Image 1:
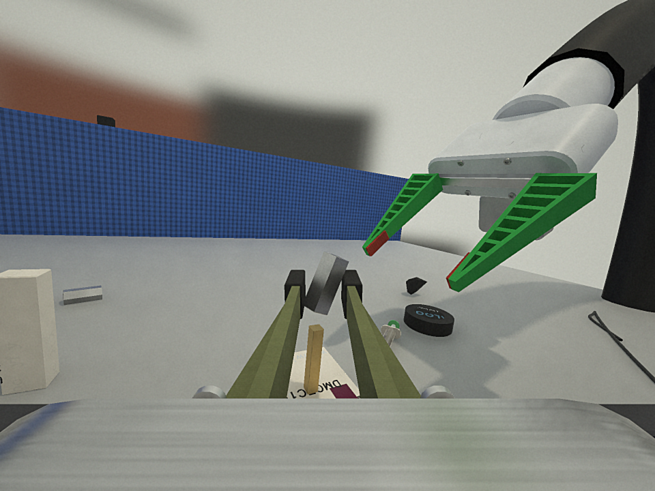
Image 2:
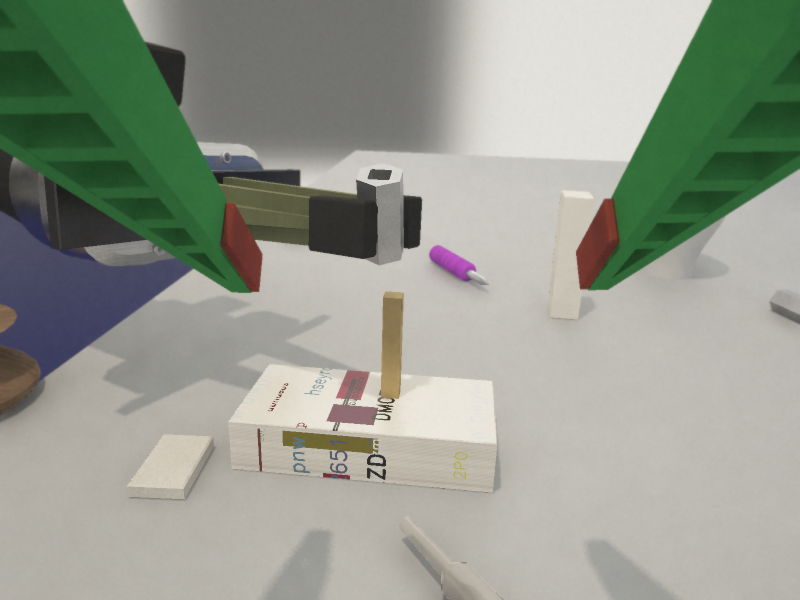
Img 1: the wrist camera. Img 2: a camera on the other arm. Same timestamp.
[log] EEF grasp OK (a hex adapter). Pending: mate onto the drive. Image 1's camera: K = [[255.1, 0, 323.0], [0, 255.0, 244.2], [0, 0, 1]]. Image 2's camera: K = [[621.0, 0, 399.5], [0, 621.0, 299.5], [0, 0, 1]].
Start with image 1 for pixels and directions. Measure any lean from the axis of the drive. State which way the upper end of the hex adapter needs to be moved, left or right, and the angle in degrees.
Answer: Left, 17 degrees
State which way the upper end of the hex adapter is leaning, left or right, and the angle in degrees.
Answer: Right, 17 degrees
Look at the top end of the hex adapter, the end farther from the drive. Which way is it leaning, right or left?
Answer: Right
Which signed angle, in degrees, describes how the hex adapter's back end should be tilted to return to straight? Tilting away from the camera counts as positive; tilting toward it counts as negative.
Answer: -8°
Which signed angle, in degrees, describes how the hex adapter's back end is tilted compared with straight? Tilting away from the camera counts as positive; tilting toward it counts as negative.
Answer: +8°
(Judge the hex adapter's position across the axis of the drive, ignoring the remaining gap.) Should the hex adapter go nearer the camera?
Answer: No
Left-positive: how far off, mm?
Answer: 1 mm
